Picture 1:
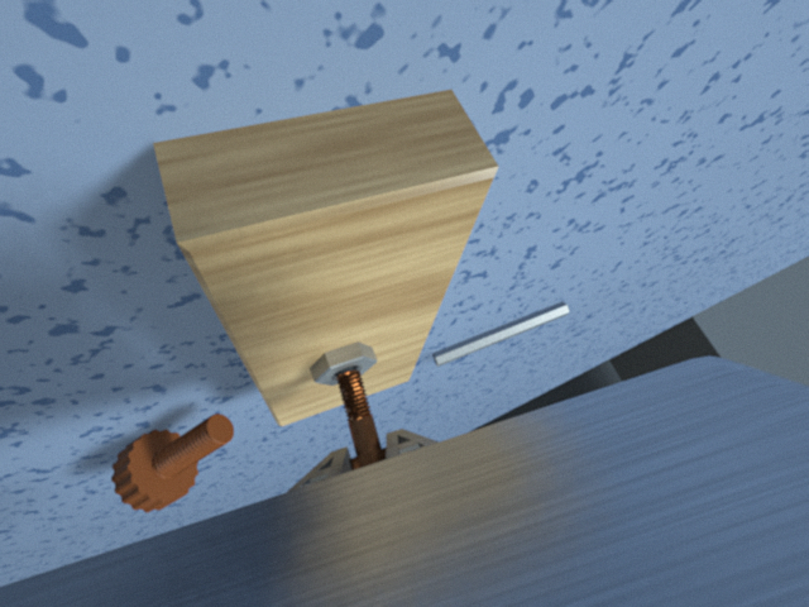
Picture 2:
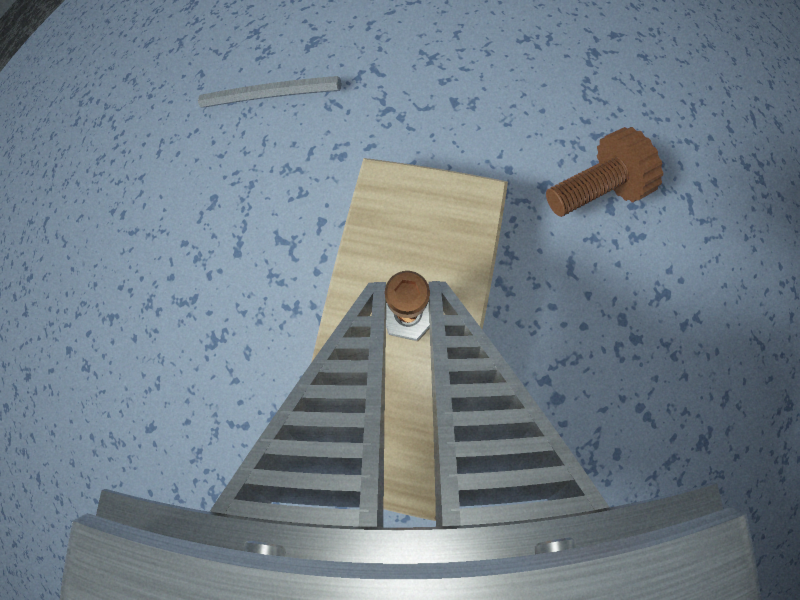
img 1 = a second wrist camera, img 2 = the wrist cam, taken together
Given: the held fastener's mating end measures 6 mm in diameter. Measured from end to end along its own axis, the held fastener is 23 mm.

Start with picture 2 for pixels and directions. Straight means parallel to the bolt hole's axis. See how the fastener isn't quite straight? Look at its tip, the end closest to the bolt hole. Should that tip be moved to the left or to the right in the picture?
Right

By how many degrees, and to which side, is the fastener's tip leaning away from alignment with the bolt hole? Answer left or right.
5 degrees, left

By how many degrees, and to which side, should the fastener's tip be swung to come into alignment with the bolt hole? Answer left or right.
5 degrees, right

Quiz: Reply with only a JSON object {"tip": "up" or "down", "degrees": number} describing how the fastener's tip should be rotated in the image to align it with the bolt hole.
{"tip": "up", "degrees": 3}
